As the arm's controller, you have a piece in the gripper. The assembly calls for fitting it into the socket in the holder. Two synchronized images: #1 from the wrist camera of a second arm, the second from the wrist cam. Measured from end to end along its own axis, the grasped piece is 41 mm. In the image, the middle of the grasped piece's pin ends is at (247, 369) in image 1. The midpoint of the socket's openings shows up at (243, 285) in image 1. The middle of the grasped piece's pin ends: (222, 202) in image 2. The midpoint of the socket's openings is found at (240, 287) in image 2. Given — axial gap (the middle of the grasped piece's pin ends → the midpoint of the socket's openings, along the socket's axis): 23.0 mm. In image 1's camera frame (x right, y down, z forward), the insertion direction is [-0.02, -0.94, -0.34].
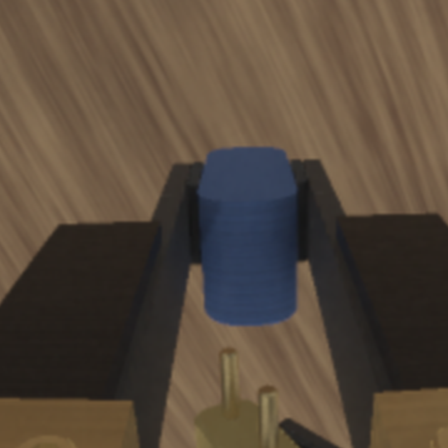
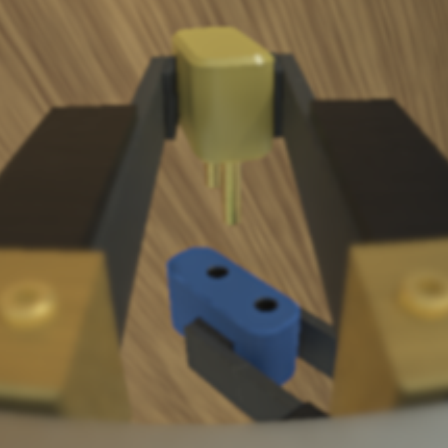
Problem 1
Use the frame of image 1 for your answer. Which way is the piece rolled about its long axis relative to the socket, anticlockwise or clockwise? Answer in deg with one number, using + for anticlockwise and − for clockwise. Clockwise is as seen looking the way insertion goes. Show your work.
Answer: Across its tip, its midline runs from (238, 371) to (255, 366)
Matched to the socket, that would run from (237, 369) to (256, 368)
So it's rolled about 26° clockwise
Answer: -26
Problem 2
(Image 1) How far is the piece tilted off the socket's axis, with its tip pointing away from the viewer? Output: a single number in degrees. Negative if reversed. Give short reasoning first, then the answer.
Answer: Tip at (247, 369)
20 mm back along its center line: (249, 441)
If it were straight, that would be at (249, 441)
The difference has a component of 0.0 px toward the viewer
At about 2.54 px/mm, that's 0.0 / 2.54 = 0.0 mm
Its back end leans asin(0.0 / 20) = 0° that way
Answer: 0
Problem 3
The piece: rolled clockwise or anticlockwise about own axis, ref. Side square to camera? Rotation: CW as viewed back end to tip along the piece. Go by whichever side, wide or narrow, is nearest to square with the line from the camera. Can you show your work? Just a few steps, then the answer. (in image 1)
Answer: Across its tip, its midline runs from (238, 371) to (255, 366)
Square to the camera, that would run from (237, 369) to (256, 368)
So it's rolled about 26° clockwise
Answer: clockwise
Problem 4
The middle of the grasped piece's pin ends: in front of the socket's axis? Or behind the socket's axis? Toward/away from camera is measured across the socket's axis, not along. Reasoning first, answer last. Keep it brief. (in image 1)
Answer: Image 1: tip at (247, 369), socket at (243, 285)
Image 2: tip at (222, 202), socket at (240, 287)
Let g be the gap along the axis, d the offset away from image 1's camera, and s the offset to the right in image 1
s ≈ 0.1 mm
In image 1 it looks 18.5 mm out along the axis: 0.92 g - 0.4 d = 18.5
In image 2 it looks 21.1 mm out along the axis: 0.78 g + 0.47 d - 0.41 s = 21.1
Solving: g = 23.0 mm, d = 6.7 mm
Answer: behind
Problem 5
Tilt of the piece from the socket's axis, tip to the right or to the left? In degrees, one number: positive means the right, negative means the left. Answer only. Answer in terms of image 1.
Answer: 0
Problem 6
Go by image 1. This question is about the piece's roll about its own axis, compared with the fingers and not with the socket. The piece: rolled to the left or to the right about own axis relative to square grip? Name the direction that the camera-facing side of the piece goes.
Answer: left
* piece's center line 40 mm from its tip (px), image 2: (218, 44)
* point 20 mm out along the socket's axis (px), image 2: (240, 223)
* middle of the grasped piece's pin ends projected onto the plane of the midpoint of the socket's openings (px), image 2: (224, 276)
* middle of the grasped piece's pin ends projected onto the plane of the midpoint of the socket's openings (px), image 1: (243, 272)
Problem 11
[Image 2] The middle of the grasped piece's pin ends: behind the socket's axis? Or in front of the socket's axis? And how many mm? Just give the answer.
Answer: behind, 5.0 mm
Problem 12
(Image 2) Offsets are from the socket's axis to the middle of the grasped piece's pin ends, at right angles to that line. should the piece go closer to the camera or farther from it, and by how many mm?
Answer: closer to the camera, 5.0 mm
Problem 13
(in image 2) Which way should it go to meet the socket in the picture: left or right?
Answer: Right
